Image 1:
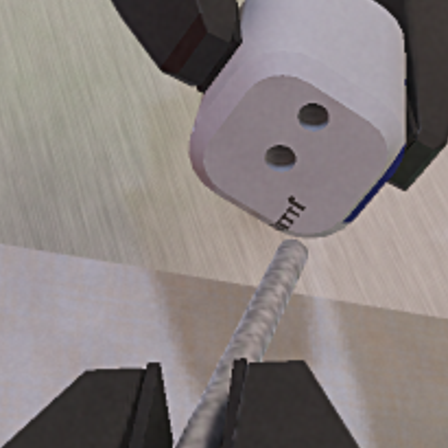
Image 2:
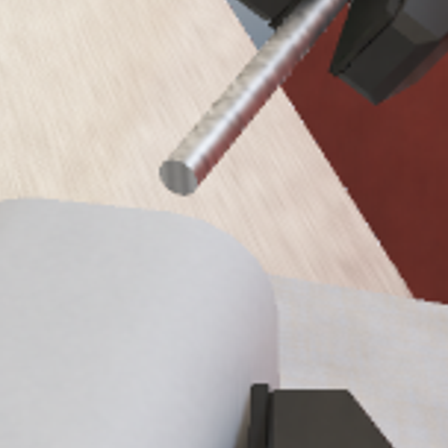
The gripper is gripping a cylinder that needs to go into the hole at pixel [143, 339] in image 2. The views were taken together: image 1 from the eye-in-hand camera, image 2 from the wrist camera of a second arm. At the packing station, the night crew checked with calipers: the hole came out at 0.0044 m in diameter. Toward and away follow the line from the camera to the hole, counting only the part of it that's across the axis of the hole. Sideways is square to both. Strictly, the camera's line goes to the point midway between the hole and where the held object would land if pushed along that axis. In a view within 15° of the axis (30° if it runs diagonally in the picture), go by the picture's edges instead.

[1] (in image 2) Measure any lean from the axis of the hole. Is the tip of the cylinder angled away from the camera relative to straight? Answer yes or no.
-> yes
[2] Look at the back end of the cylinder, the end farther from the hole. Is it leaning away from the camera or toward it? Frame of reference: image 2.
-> Toward it
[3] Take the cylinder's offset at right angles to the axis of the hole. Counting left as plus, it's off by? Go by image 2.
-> 3.5 mm
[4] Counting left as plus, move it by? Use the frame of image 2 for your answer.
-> -3.5 mm
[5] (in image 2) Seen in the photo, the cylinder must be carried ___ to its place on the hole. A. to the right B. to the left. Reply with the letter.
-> A
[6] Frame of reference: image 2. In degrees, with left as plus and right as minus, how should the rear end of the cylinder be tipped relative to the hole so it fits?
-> +9°
